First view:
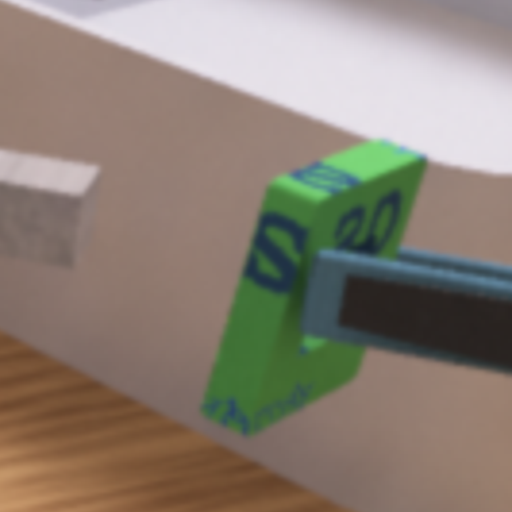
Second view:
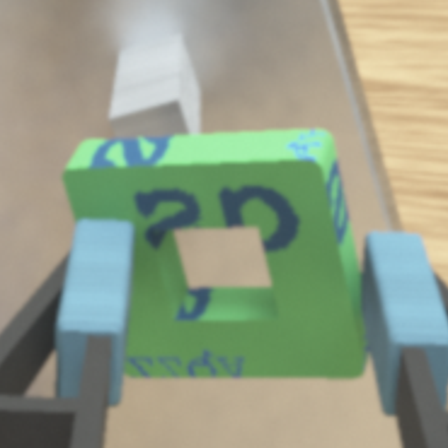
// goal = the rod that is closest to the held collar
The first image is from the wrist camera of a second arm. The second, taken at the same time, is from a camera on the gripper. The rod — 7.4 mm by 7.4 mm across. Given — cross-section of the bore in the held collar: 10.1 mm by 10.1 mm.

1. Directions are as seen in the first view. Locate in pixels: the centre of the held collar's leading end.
(290, 273)
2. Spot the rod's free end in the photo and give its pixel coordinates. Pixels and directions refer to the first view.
(87, 218)
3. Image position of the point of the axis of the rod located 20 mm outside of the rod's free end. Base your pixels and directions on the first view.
(306, 257)
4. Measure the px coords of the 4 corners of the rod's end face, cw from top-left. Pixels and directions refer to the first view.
(100, 167), (92, 239), (73, 269), (81, 195)
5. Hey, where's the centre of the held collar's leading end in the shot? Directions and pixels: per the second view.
(228, 242)
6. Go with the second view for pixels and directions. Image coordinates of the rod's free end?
(154, 141)
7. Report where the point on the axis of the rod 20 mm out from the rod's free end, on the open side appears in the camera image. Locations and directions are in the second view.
(147, 225)
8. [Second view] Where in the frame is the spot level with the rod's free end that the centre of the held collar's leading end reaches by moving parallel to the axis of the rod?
(225, 164)
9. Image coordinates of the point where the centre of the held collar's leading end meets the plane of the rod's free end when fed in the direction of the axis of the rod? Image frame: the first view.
(97, 238)
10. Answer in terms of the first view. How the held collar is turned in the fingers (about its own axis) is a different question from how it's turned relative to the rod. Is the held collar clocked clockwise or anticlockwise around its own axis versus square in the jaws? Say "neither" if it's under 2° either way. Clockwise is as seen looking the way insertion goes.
anticlockwise
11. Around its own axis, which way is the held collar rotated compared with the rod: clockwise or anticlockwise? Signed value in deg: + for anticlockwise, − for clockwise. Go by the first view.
-6
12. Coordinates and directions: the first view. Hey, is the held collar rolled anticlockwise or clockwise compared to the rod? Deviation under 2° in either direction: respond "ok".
clockwise
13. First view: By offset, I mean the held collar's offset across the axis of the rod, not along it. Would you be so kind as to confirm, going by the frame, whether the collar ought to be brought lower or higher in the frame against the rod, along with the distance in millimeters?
Higher, 2 mm
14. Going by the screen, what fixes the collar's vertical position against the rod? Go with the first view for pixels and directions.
Bring it higher
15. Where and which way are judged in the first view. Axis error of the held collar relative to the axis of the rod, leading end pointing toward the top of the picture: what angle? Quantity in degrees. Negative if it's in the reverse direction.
+12
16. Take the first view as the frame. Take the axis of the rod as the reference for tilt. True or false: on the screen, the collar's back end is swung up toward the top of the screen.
False
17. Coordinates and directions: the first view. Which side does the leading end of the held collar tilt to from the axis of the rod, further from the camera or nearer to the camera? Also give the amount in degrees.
further, 14°
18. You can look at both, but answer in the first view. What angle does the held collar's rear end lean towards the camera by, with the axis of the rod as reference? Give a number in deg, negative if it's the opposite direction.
+14
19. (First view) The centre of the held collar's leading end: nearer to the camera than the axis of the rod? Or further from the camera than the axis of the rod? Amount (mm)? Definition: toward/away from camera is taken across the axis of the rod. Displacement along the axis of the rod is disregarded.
further, 8 mm
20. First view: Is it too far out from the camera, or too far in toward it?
Too far out from the camera, 8 mm.
